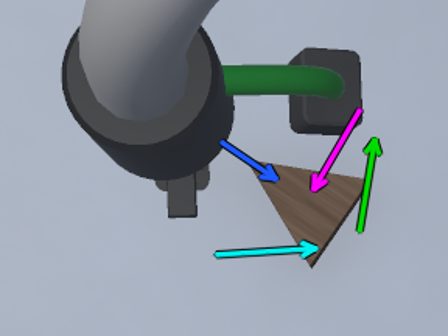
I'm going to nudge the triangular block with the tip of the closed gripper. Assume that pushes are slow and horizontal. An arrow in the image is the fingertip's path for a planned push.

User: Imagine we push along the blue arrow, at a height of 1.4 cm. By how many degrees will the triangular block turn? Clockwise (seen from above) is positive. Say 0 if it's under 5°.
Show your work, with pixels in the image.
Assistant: The push goes from [222, 142] to [275, 178].
In the image, it goes mostly right.
The center of mass is at [309, 204].
The push's line passes through the center of mass.
Pushing right, through the center of mass, slides it with almost no turn.
Answer: 0
